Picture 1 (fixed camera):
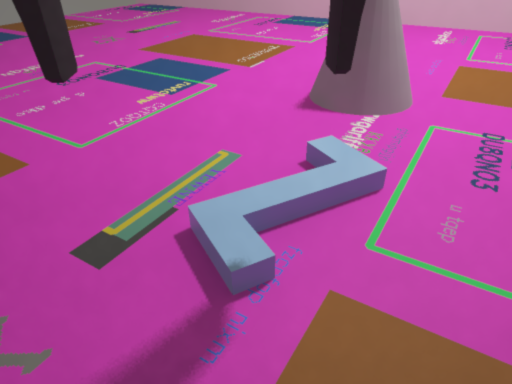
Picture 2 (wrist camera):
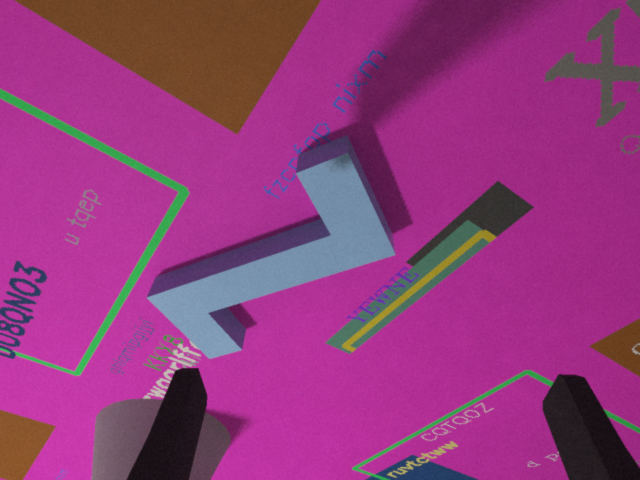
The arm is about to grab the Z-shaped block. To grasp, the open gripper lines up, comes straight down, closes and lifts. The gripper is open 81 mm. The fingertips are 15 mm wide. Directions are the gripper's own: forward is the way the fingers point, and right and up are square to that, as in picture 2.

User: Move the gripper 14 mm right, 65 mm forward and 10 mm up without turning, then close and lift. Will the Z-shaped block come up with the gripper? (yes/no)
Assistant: yes
